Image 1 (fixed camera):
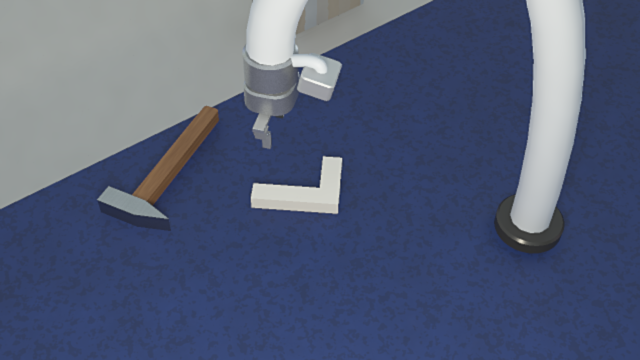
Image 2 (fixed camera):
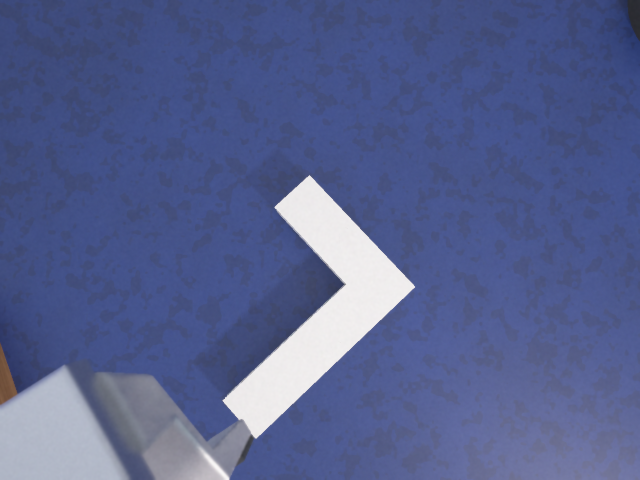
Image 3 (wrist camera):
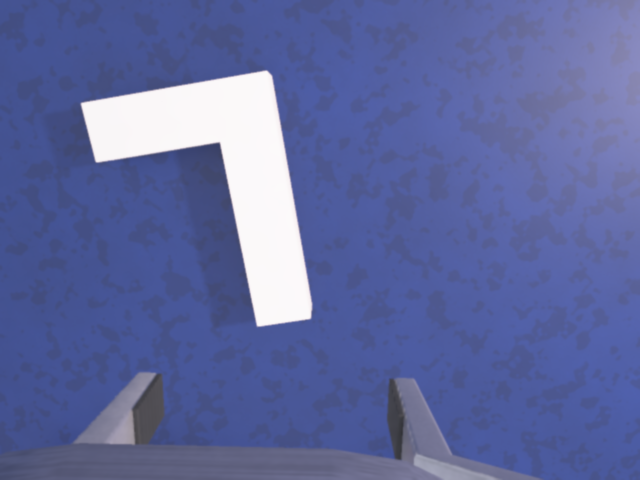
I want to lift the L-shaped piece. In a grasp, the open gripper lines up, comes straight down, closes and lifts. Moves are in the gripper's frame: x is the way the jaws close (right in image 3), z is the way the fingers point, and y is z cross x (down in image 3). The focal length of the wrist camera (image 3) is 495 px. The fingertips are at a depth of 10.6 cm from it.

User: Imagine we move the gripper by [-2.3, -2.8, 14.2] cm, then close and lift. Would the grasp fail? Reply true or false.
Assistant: false
